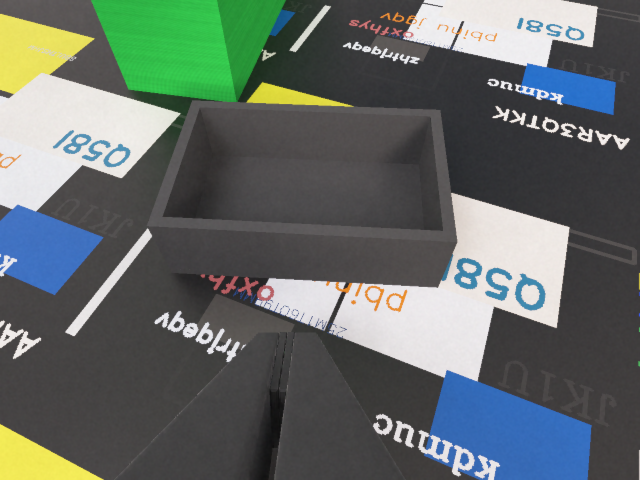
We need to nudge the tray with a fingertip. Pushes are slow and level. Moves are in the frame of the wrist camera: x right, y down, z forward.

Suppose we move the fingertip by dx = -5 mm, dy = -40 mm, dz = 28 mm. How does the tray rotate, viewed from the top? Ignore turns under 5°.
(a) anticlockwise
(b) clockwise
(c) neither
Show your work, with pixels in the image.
The push goes from (288, 356) to (278, 218).
In the image, it goes mostly up.
The center of mass is at (309, 196). Projected to the push's height, it's at (308, 179).
The push's line passes left of the center of mass.
Pushing up, left of the center of mass, turns it clockwise.
Answer: b

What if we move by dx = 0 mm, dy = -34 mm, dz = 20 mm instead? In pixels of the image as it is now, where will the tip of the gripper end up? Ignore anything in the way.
(292, 235)

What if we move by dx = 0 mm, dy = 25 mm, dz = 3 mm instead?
(288, 440)
